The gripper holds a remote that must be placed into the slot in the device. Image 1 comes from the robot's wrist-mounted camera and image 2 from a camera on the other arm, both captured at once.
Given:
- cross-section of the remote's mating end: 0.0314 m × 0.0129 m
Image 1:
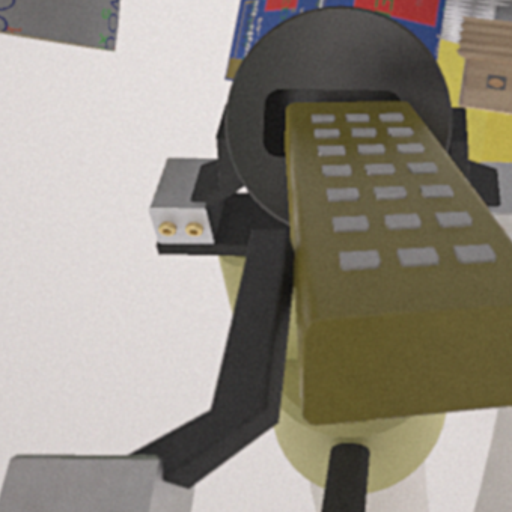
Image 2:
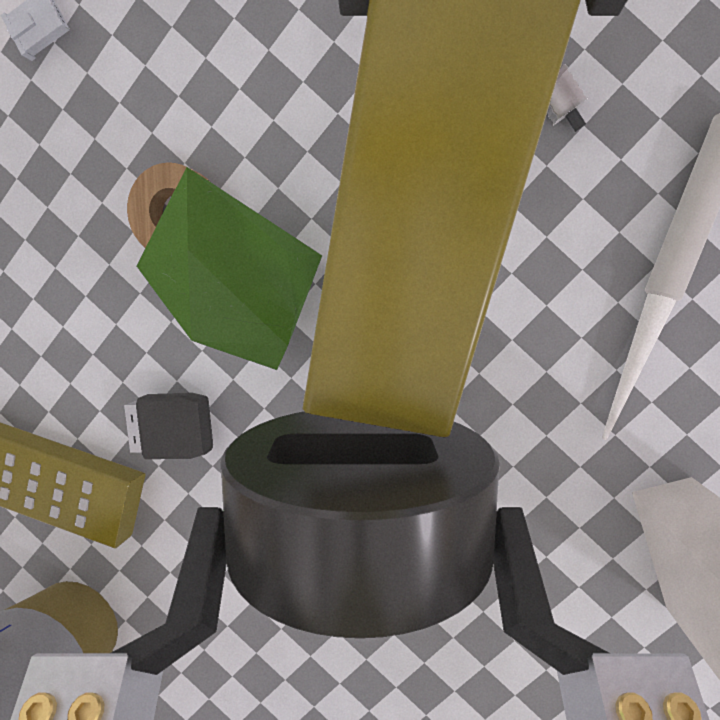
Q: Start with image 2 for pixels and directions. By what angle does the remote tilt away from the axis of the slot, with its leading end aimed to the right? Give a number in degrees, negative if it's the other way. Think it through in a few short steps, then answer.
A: Leading end at (376, 411)
50 mm back along its center line: (432, 169)
If it were straight, that would be at (377, 167)
The difference has a component of 50.5 px to the right
At about 5.33 px/mm, that's 50.5 / 5.33 = 9.5 mm
Its tail end leans asin(9.5 / 50) = 11° that way, so its leading end points to the left
Answer: -11

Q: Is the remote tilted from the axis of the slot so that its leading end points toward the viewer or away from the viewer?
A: Away

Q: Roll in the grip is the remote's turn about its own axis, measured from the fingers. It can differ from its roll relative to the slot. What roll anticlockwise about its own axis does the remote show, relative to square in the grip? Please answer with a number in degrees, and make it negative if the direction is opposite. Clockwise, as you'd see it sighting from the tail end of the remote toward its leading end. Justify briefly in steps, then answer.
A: Across its leading end, its midline runs from (304, 398) to (446, 423)
Square in the fingers, that would run from (304, 399) to (446, 423)
So it's rolled about 1° clockwise
Answer: -1

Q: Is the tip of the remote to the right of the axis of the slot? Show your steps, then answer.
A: Leading end at (376, 411), slot at (353, 447)
Gap along the axis ≈ 8.5 mm
Pushed straight in, it lands at (375, 447)
Its miss has a component of 22.8 px to the right
Scale that way ≈ 4.52 px/mm
Offset = 22.8 / 4.52 = 5.0 mm
Answer: Yes

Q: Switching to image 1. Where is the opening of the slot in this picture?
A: (332, 123)

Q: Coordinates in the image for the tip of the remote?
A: (349, 127)

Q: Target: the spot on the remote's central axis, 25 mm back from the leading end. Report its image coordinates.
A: (360, 158)

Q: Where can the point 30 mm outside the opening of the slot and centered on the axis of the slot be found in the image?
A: (318, 134)

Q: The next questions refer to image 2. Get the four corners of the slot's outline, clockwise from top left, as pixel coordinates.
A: (277, 433), (429, 433), (441, 464), (263, 464)

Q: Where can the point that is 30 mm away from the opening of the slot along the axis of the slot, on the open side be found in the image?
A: (352, 312)

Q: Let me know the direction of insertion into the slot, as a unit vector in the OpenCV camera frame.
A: [0.00, 0.98, 0.21]

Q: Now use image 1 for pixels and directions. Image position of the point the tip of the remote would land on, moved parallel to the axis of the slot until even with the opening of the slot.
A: (351, 124)
